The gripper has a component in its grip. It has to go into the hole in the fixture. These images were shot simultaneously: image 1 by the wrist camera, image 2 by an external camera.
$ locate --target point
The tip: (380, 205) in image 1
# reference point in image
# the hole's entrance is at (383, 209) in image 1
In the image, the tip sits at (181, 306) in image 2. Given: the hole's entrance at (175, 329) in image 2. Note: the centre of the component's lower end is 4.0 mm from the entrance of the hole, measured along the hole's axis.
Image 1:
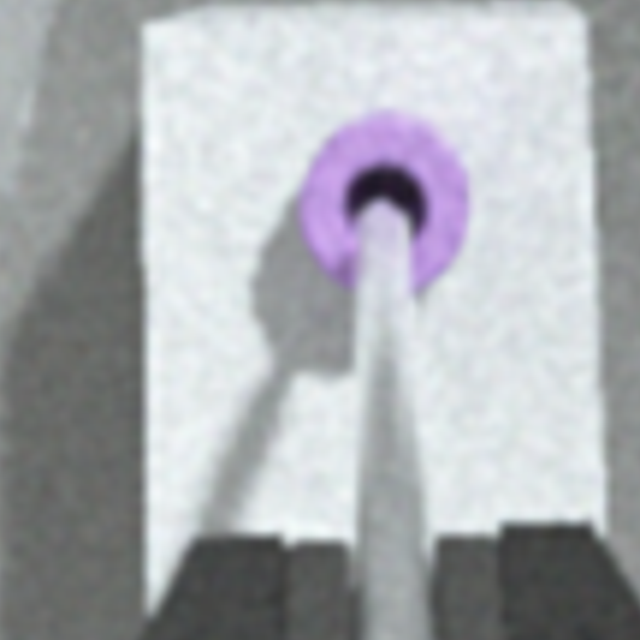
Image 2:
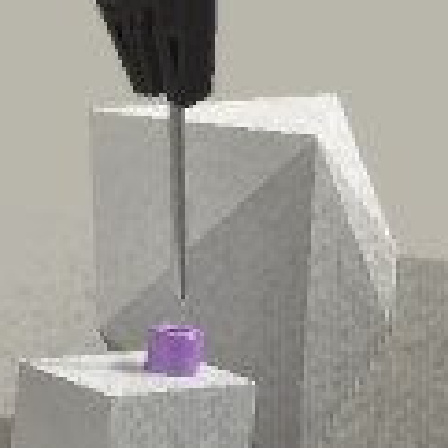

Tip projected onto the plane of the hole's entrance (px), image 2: (178, 329)
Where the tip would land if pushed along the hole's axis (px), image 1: (383, 196)
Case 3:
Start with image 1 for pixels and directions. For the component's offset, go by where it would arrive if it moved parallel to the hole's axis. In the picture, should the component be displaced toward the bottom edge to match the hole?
Yes
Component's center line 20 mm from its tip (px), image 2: (178, 198)
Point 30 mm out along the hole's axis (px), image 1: (352, 305)
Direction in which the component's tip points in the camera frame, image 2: [0.06, 0.92, 0.40]
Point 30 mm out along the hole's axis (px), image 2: (193, 159)
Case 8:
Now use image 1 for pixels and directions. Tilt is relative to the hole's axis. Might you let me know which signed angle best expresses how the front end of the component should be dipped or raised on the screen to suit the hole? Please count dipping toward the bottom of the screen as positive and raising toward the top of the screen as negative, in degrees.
+11.6°
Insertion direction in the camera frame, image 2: [-0.08, 0.97, 0.25]
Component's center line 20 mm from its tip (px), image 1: (386, 359)
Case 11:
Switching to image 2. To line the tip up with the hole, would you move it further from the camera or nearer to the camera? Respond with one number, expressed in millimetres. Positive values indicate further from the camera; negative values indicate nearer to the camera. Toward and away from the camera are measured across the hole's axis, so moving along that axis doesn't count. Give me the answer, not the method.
-0.5
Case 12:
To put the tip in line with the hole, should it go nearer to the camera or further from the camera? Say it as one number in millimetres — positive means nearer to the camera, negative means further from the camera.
0.5
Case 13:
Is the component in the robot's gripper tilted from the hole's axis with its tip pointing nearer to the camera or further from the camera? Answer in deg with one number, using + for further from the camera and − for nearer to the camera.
10.0
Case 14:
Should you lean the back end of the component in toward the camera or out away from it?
away
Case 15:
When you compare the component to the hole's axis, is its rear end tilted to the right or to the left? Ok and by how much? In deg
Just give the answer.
6.8° left
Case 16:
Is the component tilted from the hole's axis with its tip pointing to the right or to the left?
Right
